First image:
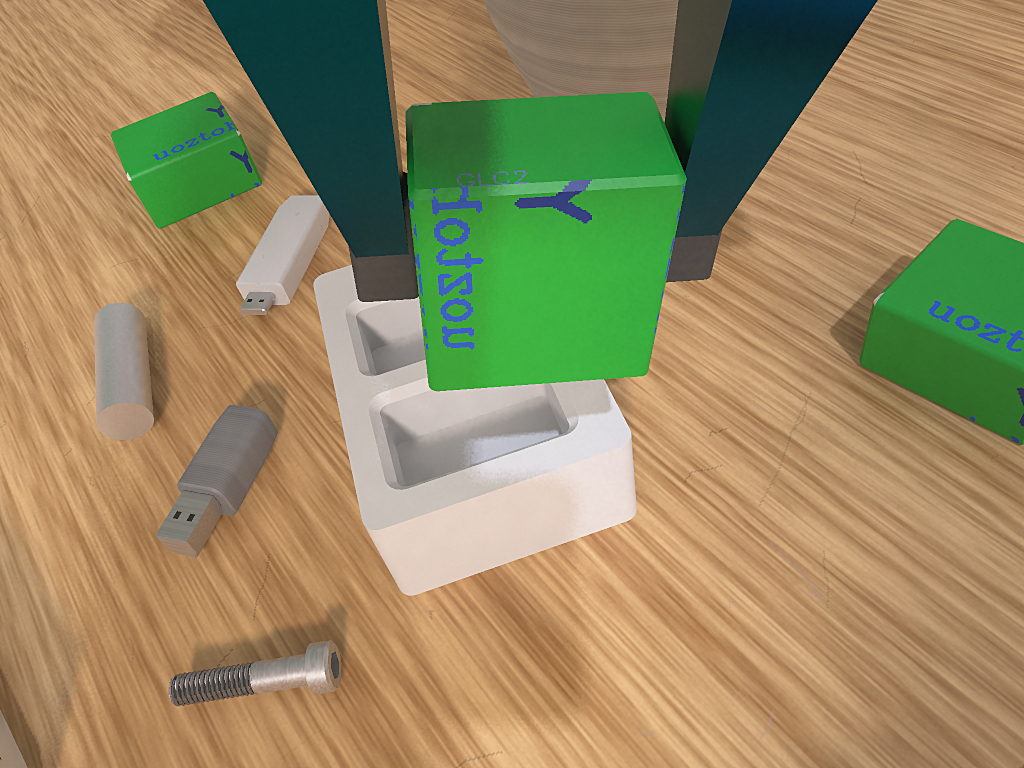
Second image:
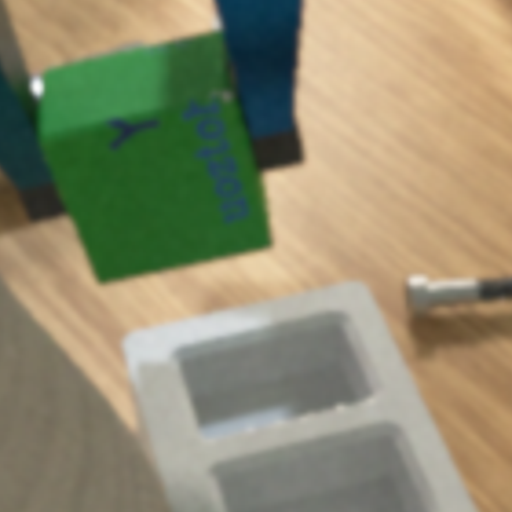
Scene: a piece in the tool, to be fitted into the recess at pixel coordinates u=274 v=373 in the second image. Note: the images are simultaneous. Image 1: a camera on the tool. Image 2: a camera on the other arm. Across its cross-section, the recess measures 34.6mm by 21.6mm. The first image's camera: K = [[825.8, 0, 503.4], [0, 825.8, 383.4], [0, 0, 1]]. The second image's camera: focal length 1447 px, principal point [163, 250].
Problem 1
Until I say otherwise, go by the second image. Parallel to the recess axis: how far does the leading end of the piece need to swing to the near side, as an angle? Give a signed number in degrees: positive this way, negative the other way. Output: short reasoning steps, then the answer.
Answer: If it were straight, the piece would be seen about 47° from end-on
It's seen about 49° from end-on
Its top leans 49 - 47 = 2° to the far side, so its leading end points to the near side
Answer: -2

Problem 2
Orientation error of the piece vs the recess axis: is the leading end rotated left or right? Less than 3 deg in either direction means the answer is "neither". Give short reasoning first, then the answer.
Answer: Leading end at [183, 233]
30 mm back along its center line: [141, 110]
If it were straight, that would be at [168, 108]
The difference has a component of 27.4 px left
At about 5.73 px/mm, that's 27.4 / 5.73 = 4.8 mm
Its top leans asin(4.8 / 30) = 9° that way, so its leading end points right
Answer: right

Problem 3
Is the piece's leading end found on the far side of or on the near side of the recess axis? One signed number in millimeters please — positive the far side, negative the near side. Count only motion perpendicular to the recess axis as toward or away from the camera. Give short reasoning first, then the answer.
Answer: The second image: leading end at [183, 233], recess at [274, 373]
The first image: leading end at [532, 338], recess at [470, 412]
Let g be the gap along the axis, d the offset away from the second image's camera, and s the offset to the right in the second image
s ≈ -15.1 mm
In the second image it looks 27.0 mm out along the axis: 0.66 g + 0.75 d + 0.03 s = 27.0
In the first image it looks 8.4 mm out along the axis: 0.65 g - 0.75 d + 0.13 s = 8.4
Solving: g = 28.9 mm, d = 11.2 mm
Answer: 11.2

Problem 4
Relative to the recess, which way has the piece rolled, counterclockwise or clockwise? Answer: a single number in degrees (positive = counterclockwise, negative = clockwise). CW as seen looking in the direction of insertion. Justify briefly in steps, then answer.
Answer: Across its leading end, its midline runs from [101, 251] to [265, 215]
Matched to the recess, that would run from [103, 261] to [263, 205]
So it's rolled about 11° clockwise
Answer: -11

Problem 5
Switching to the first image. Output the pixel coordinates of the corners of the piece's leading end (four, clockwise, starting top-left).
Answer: [430, 304], [619, 291], [642, 375], [434, 390]

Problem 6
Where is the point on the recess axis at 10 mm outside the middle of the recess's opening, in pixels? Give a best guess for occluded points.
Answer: [459, 379]

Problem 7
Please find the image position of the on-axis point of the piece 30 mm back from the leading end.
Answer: [538, 181]

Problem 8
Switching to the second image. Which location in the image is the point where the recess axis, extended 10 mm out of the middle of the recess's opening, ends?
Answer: [272, 338]

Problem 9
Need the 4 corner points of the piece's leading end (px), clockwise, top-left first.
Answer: [101, 218], [261, 183], [270, 250], [101, 285]

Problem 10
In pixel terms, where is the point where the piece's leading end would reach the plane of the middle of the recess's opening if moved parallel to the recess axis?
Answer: [194, 337]

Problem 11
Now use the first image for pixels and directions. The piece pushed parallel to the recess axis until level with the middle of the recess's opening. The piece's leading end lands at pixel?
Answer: [553, 445]
